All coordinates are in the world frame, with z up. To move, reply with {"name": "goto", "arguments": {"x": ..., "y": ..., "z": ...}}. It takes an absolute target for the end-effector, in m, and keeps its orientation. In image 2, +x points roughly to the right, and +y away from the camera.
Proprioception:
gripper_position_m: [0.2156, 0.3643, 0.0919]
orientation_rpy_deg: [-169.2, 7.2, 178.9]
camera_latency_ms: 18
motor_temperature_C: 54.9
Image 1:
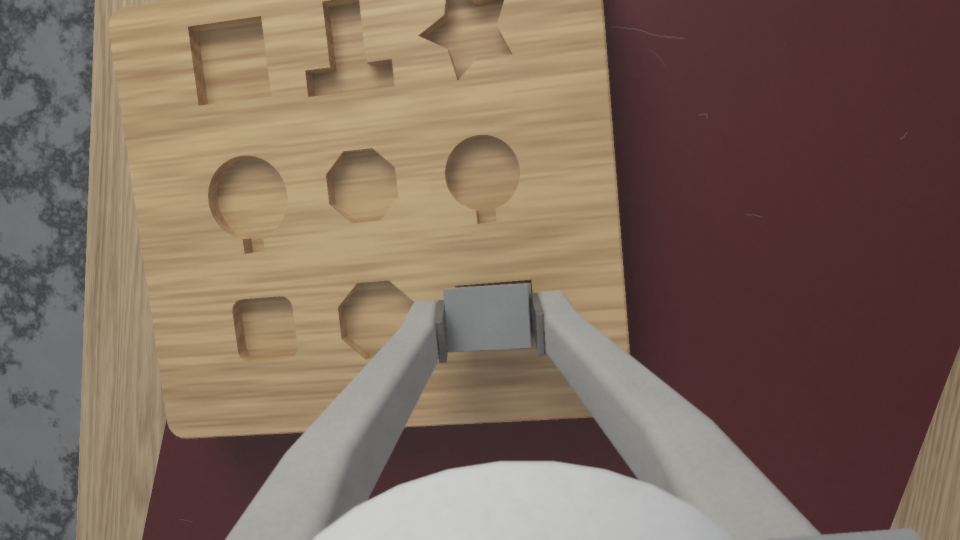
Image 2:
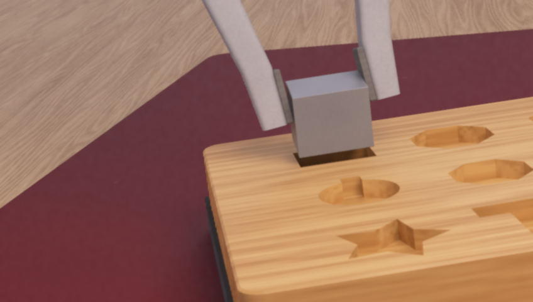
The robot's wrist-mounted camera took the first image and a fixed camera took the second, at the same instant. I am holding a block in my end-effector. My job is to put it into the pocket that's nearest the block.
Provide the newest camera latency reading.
18 ms
